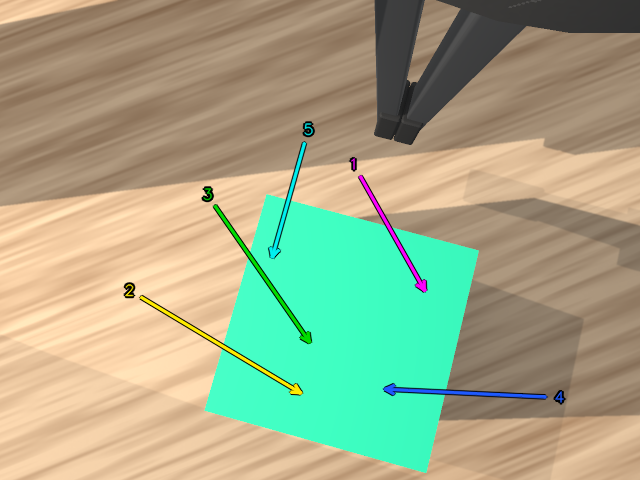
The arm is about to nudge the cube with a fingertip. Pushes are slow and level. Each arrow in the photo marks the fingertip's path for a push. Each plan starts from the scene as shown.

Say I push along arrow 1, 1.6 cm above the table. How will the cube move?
It slides, and turns clockwise by about 25° (seen from above).

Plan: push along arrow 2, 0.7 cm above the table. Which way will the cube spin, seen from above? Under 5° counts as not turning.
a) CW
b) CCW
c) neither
b

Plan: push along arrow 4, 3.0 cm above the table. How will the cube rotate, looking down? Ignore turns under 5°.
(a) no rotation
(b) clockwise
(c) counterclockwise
b
